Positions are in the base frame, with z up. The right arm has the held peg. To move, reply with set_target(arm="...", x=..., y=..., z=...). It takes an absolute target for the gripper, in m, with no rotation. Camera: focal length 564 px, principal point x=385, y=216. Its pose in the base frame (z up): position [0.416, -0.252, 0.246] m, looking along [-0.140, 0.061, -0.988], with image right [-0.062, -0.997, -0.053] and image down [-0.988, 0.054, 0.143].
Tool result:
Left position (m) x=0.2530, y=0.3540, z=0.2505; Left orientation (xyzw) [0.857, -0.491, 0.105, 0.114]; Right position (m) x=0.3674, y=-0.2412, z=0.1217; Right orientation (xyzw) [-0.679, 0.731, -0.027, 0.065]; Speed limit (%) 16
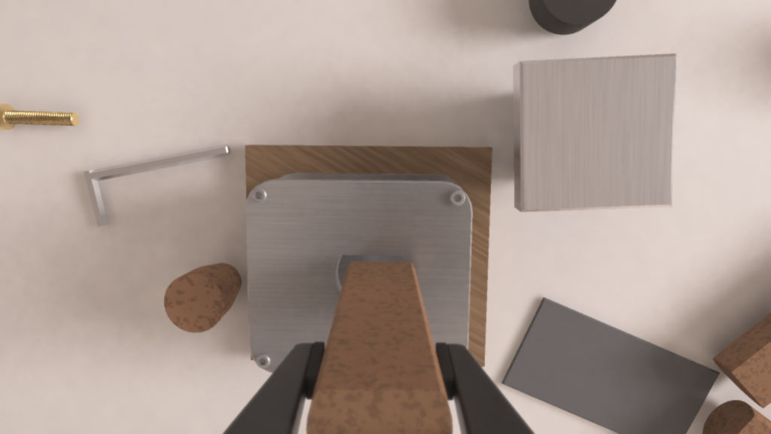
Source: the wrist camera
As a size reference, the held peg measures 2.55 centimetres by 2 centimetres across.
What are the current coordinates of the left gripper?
x=0.2530, y=0.3540, z=0.2505

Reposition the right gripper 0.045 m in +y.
set_target(arm="right", x=0.3674, y=-0.1962, z=0.1217)
